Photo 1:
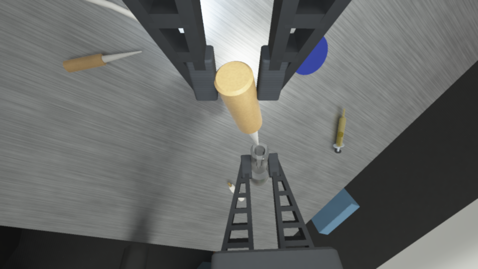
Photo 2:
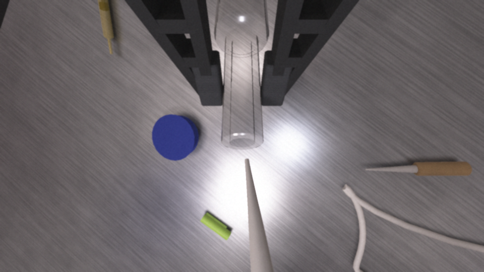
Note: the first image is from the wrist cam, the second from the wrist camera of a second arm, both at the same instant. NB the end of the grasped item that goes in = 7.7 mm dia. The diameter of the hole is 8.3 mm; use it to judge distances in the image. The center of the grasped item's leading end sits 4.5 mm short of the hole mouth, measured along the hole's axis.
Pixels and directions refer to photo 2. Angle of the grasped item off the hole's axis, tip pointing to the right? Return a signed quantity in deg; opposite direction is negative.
-7
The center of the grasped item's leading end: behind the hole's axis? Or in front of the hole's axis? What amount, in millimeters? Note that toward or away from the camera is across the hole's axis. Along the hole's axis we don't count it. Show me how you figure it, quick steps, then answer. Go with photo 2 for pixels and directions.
Photo 2: tip at (246, 159), hole at (242, 142)
Photo 1: tip at (257, 144), hole at (259, 150)
Let g be the gap along the axis, d the offset away from photo 2's camera, and s the offset to the right in photo 2
s ≈ 1.4 mm
In photo 2 it looks 5.5 mm out along the axis: 0.93 g + 0.37 d = 5.5
In photo 1 it looks 4.6 mm out along the axis: 0.33 g + 0.93 d - 0.15 s = 4.6
Solving: g = 4.5 mm, d = 3.6 mm
=> 3.6 mm behind
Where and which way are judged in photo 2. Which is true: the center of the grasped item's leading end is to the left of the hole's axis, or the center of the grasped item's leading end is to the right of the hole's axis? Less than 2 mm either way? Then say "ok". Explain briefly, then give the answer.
Tip at (246, 159), hole at (242, 142)
Gap along the axis ≈ 4.5 mm
Pushed straight in, it lands at (246, 146)
Its miss has a component of 4.1 px to the right
Scale that way ≈ 2.96 px/mm
Offset = 4.1 / 2.96 = 1.4 mm
=> ok
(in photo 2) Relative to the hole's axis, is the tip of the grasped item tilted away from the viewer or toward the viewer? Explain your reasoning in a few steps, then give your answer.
If it were straight, the grasped item would be seen about 73° from end-on
It's seen about 67° from end-on
Its tail end leans 73 - 67 = 6° toward the viewer, so its tip points away from the viewer
=> away
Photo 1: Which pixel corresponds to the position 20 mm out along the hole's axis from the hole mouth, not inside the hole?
(260, 140)
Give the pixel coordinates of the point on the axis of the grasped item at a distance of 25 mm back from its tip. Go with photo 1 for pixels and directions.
(253, 133)
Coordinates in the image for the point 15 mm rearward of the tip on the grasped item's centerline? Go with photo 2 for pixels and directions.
(253, 205)
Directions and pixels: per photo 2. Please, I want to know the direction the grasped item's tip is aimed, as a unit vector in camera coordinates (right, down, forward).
[-0.12, -0.86, 0.49]
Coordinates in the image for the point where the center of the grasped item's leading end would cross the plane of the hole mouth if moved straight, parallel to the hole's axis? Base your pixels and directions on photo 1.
(257, 146)
